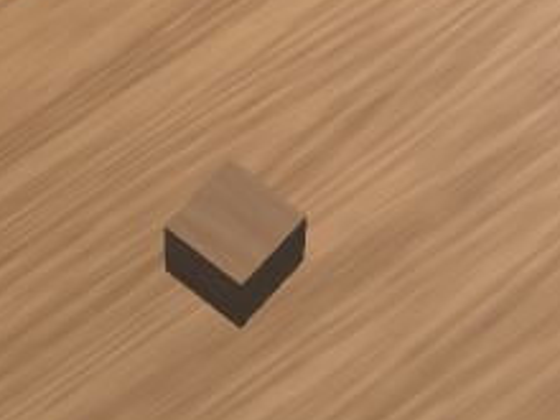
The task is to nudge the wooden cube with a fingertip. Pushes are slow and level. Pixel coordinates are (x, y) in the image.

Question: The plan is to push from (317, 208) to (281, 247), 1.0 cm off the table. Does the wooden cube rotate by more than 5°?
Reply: Yes
